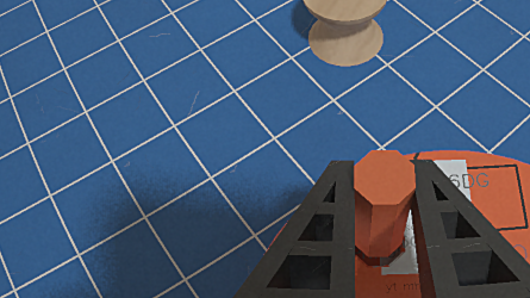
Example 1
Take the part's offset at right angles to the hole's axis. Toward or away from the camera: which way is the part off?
Away from the camera
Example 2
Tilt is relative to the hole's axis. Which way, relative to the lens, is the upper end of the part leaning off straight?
Toward the lens
